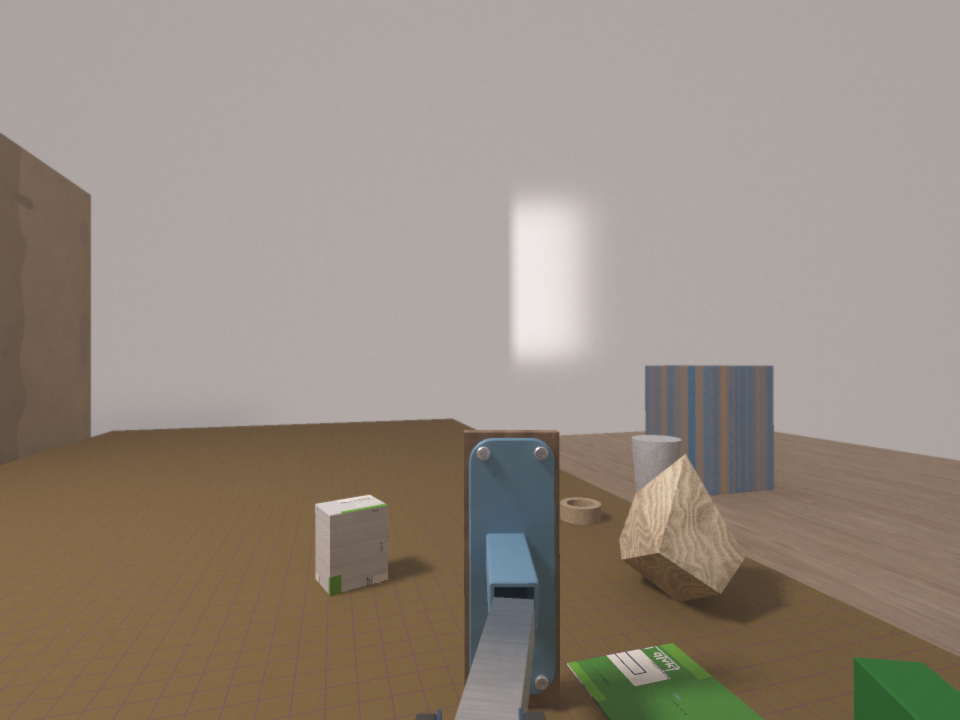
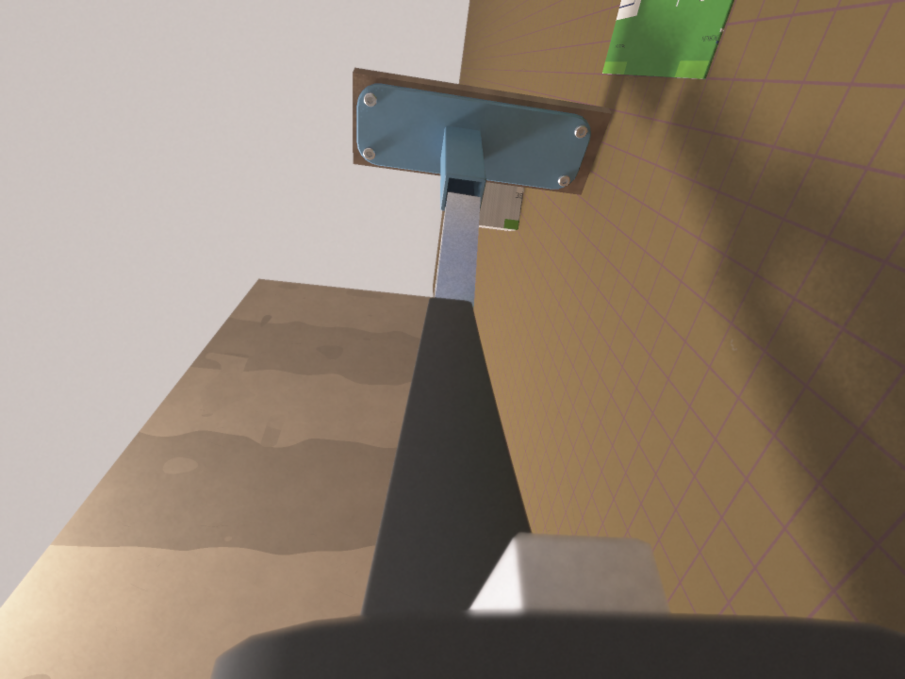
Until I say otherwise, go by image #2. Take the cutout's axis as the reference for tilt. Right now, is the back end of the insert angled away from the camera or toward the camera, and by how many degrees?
Away from the camera, 8.7 degrees
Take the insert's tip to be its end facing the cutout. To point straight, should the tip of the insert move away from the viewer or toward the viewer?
away
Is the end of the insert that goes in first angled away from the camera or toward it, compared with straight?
toward
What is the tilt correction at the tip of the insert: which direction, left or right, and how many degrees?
Left, 5.3°
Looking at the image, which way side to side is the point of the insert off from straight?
Right
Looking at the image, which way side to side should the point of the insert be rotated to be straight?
Left
